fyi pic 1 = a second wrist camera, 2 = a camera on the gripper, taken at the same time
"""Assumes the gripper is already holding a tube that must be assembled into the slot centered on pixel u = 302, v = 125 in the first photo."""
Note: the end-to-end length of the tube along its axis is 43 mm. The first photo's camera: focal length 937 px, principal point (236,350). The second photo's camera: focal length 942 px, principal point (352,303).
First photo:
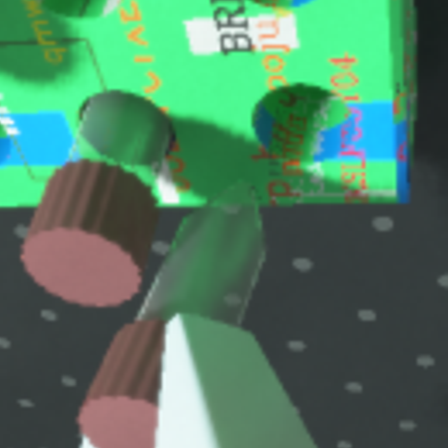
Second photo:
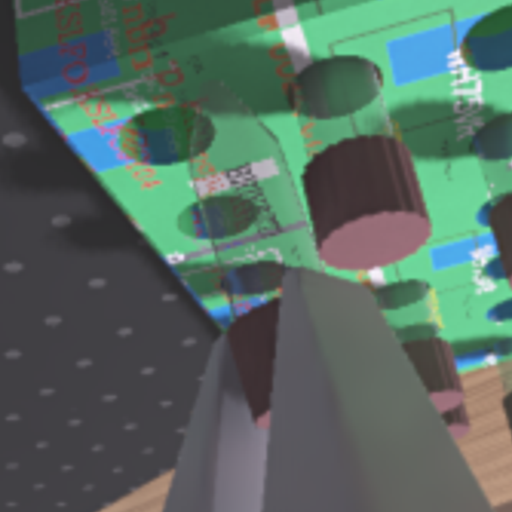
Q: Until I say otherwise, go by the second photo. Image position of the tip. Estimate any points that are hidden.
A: (210,86)

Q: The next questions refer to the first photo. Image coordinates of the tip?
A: (243,189)

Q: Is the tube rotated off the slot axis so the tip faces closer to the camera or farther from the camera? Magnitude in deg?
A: 5° farther

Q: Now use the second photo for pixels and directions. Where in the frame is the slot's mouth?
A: (166,137)

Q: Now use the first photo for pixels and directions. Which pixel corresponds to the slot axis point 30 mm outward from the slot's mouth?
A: (270,314)

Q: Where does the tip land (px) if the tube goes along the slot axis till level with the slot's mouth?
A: (245,180)

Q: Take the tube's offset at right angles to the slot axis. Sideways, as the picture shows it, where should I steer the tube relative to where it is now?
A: Further right

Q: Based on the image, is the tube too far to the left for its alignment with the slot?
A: Yes

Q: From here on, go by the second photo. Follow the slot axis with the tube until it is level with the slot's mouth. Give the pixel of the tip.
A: (208,75)

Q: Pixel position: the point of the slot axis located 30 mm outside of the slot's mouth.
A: (199,337)

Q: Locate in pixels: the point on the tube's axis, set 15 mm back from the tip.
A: (245,190)

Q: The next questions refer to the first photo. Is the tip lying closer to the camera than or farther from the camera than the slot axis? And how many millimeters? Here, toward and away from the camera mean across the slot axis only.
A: 12 mm farther

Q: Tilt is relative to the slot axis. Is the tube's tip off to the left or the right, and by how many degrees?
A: The right, 7°

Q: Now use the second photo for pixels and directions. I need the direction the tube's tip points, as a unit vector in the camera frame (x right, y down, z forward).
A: [-0.32, -0.90, 0.30]
